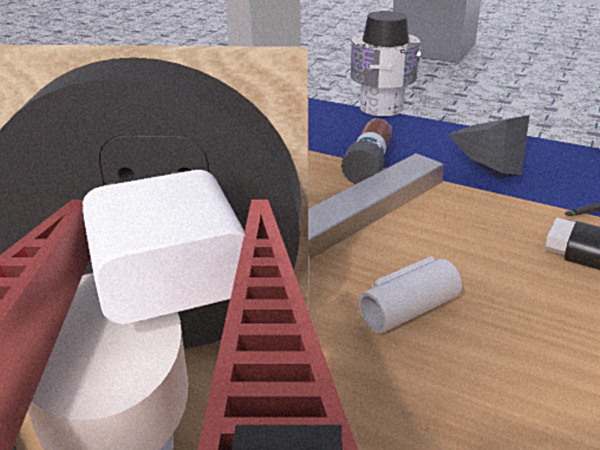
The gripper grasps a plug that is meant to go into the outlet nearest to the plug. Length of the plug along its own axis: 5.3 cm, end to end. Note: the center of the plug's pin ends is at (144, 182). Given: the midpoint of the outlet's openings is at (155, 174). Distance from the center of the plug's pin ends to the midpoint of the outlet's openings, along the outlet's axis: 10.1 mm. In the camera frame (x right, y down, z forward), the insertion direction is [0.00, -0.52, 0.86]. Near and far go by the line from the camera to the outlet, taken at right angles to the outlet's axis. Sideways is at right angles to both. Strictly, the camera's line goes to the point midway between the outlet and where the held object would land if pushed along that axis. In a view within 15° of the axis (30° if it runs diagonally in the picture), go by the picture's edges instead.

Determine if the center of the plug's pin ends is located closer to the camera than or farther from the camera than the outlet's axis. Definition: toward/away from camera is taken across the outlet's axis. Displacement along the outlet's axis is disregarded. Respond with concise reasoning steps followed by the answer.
Tip at (144, 182), outlet at (155, 174)
Gap along the axis ≈ 10.1 mm
Pushed straight in, it lands at (151, 167)
Its miss has a component of 4.7 px closer to the camera
Scale that way ≈ 2.66 px/mm
Offset = 4.7 / 2.66 = 1.8 mm
Answer: closer

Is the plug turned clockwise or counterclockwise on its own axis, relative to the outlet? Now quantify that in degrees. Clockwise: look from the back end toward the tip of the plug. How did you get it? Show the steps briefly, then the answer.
Across its tip, its midline runs from (105, 189) to (181, 175)
Matched to the outlet, that would run from (105, 189) to (181, 176)
So it's rolled about 1° counterclockwise
Answer: counterclockwise, 1 degree

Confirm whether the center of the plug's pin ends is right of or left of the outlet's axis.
left

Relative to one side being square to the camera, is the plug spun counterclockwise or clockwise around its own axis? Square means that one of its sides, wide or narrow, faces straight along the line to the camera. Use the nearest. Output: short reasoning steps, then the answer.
Across its tip, its midline runs from (105, 189) to (181, 175)
Square to the camera, that would run from (107, 194) to (180, 171)
So it's rolled about 9° clockwise
Answer: clockwise

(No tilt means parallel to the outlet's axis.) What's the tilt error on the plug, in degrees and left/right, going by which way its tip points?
19° left

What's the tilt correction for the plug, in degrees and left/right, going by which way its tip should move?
19° right

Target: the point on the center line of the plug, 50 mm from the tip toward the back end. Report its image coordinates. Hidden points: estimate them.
(176, 272)

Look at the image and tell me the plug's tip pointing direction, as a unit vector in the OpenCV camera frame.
[-0.37, -0.49, 0.79]

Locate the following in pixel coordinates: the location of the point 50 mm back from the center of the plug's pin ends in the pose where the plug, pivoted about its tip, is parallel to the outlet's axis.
(96, 279)

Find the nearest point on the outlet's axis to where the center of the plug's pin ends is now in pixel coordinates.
(148, 189)
